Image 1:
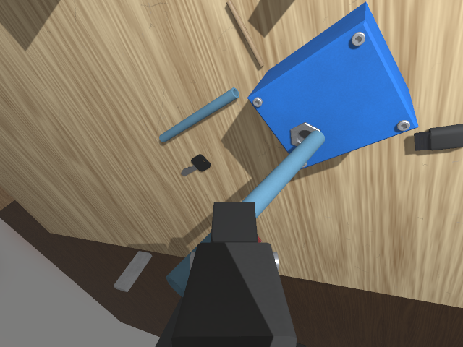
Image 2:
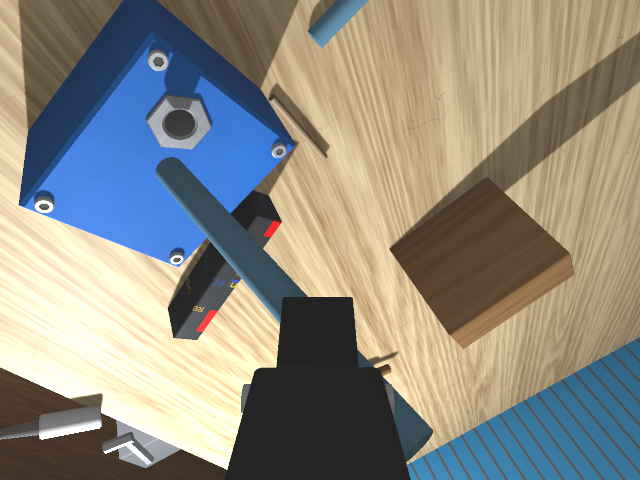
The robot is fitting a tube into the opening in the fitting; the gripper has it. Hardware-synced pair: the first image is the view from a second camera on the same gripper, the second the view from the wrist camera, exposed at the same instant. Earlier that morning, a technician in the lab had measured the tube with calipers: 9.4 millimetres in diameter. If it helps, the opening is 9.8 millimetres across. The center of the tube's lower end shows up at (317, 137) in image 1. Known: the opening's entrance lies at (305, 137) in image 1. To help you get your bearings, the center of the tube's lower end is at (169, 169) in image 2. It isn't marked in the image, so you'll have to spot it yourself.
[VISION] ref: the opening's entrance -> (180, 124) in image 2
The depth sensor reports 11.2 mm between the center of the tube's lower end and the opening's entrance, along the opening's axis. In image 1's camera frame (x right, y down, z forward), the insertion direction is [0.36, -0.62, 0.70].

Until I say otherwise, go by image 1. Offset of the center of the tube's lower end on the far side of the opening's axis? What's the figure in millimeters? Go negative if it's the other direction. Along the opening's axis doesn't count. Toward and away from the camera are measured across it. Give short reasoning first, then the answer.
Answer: Image 1: tip at (317, 137), opening at (305, 137)
Image 2: tip at (169, 169), opening at (180, 124)
Let g be the gap along the axis, d the offset away from image 1's camera, and s the offset to the right in image 1
s ≈ 6.8 mm
In image 1 it looks -1.7 mm out along the axis: 0.55 g + 0.83 d - 0.03 s = -1.7
In image 2 it looks 12.8 mm out along the axis: 0.49 g - 0.87 d - 0.1 s = 12.8
Solving: g = 11.2 mm, d = -9.2 mm
=> -9.2
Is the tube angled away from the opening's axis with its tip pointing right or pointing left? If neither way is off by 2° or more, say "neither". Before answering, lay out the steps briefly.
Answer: Tip at (317, 137)
50 mm back along its center line: (272, 185)
If it were straight, that would be at (301, 197)
The difference has a component of 31.7 px left
At about 2.24 px/mm, that's 31.7 / 2.24 = 14.2 mm
Its rear end leans asin(14.2 / 50) = 16° that way, so its tip points right
=> Right
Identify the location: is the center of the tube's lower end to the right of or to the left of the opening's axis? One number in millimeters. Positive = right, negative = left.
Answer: 6.8
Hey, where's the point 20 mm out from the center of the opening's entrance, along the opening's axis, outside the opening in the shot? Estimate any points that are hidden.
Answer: (299, 156)
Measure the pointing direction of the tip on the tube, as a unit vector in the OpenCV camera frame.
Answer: [0.61, -0.51, 0.61]
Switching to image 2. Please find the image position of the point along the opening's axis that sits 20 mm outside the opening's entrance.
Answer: (191, 156)
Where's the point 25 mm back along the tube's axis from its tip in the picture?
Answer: (206, 211)
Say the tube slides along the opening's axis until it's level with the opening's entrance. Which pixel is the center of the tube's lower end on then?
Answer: (164, 151)
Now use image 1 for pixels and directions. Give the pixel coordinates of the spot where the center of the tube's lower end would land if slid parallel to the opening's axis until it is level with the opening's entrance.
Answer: (319, 128)
